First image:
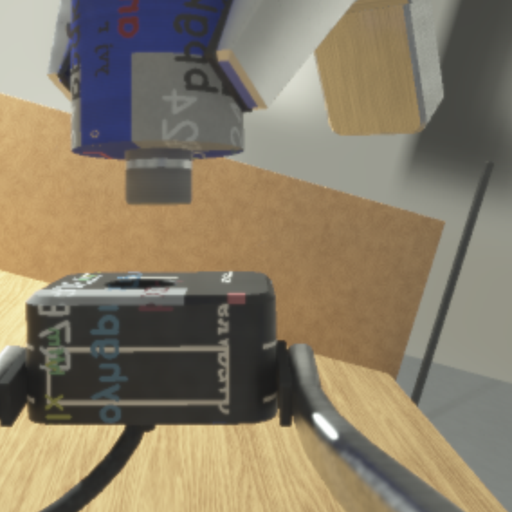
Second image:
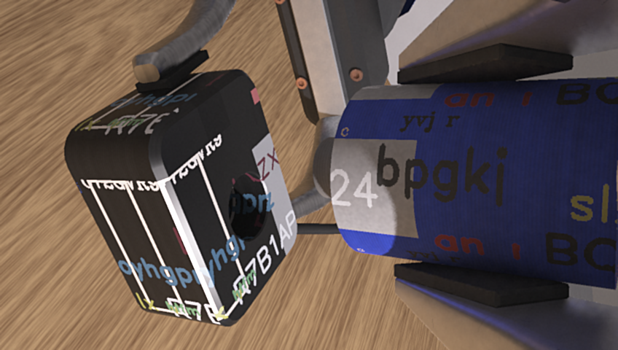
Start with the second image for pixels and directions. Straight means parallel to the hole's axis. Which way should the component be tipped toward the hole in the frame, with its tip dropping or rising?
dropping
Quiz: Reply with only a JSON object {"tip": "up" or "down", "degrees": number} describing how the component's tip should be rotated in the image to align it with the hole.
{"tip": "down", "degrees": 2.5}
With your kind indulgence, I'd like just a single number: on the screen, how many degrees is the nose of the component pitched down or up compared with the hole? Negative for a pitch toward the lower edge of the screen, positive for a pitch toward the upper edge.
+2.5°
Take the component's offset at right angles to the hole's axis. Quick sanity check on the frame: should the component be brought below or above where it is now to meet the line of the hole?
Below
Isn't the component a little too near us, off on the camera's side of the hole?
No
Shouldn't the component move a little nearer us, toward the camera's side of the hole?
Yes
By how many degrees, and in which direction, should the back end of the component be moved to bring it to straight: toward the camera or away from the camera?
3.4°, away from the camera
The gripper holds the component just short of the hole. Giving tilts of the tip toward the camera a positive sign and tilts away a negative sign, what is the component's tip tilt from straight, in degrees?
-3.4°
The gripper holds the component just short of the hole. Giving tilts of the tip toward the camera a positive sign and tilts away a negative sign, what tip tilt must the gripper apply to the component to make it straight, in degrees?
+3.4°
